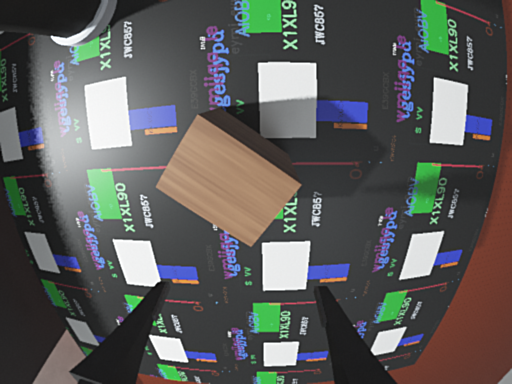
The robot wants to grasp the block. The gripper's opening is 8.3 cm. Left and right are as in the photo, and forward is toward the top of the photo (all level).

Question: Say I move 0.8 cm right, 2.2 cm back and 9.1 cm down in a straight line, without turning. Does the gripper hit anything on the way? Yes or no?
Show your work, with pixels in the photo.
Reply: Path of the gripper's tip: (240, 289) to (257, 239)
Height above the table: 14.1 cm to 5.0 cm
Nothing is in the way.
Answer: No
